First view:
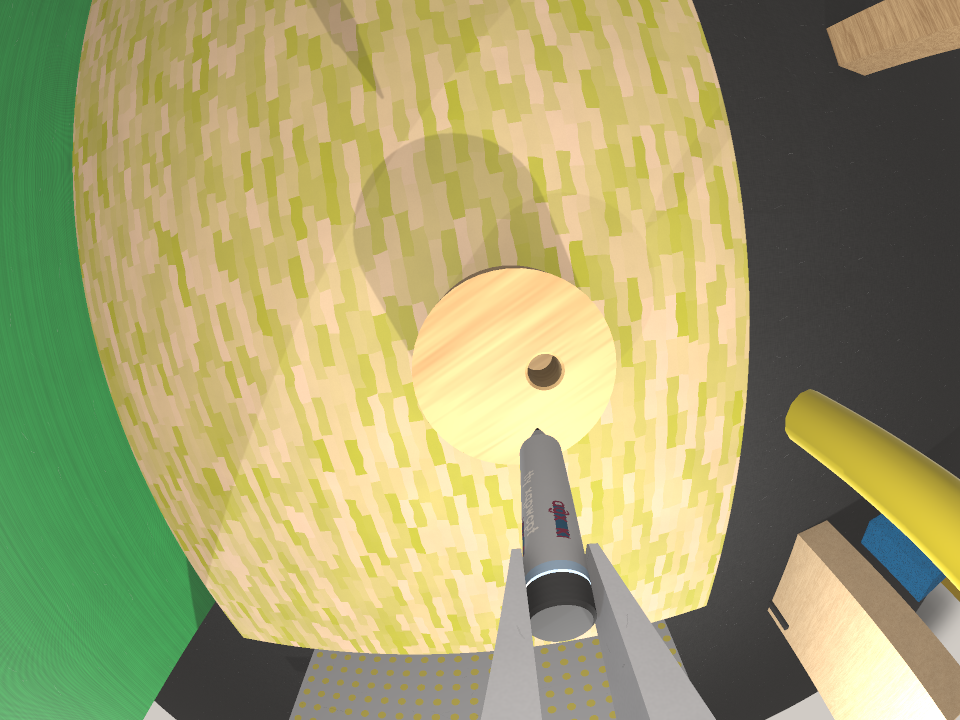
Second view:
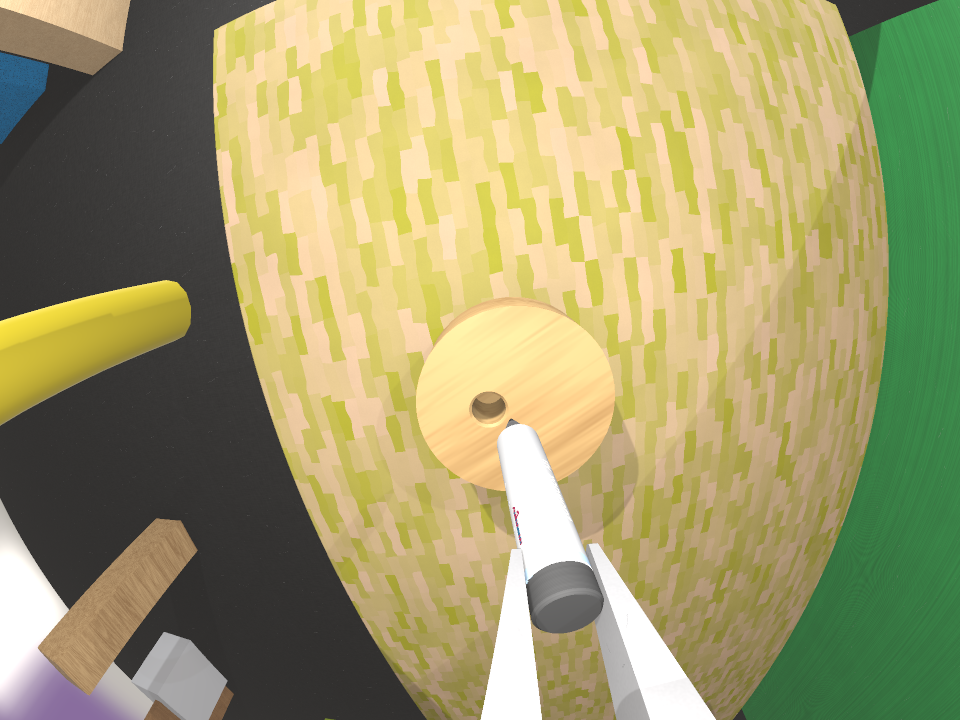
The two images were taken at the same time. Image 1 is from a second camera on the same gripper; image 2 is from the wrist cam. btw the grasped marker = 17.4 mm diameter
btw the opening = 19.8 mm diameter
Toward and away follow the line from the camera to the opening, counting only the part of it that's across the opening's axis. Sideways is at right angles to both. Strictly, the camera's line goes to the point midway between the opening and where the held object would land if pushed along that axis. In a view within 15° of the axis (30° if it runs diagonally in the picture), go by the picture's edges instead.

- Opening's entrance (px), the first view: (545, 371)
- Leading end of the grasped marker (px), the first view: (537, 429)
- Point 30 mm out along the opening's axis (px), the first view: (554, 389)
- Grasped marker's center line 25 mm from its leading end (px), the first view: (541, 455)
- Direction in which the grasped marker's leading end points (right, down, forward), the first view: [0.07, -0.27, 0.96]
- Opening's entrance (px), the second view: (488, 409)
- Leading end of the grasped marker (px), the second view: (511, 420)
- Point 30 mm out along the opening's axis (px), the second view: (489, 432)
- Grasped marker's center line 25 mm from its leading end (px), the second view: (519, 446)
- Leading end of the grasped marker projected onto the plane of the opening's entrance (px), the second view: (505, 386)
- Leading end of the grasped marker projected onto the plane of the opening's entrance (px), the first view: (527, 394)

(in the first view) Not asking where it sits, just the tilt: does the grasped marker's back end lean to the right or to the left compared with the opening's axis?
Left

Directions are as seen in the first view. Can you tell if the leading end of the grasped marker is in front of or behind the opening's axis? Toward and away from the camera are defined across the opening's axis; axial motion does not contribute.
Behind

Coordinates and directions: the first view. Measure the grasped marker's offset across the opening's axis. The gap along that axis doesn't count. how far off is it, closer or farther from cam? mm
farther, 9.4 mm

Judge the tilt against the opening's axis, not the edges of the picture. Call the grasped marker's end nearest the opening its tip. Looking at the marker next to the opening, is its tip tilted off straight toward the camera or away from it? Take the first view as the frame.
Its tip is tilted off away from the camera.

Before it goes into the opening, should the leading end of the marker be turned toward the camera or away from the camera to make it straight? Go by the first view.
toward

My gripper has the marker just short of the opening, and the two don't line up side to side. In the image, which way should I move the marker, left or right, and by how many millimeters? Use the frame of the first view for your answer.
Right, 14.1 mm

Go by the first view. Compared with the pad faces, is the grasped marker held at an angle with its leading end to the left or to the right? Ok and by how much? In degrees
Right, 4 deg

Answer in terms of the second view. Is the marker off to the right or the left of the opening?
It's off to the right.

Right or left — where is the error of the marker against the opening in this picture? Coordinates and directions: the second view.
Right
